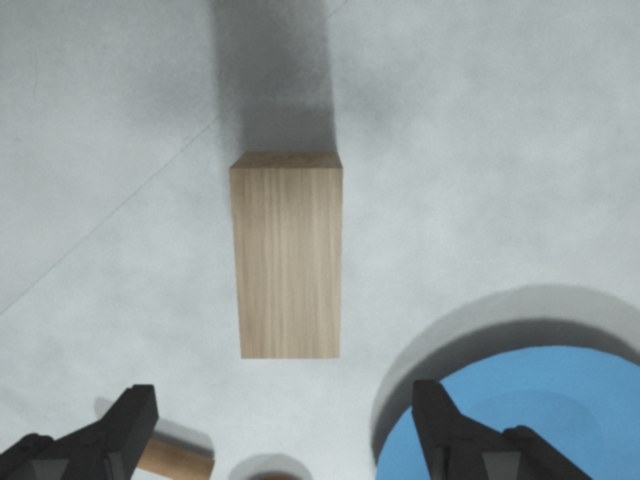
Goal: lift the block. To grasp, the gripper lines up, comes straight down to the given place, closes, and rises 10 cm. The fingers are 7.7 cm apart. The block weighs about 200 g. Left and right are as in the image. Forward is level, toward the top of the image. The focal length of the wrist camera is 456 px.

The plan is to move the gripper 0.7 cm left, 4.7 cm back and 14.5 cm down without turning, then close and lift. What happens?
It's held firmly, and lifts cleanly.
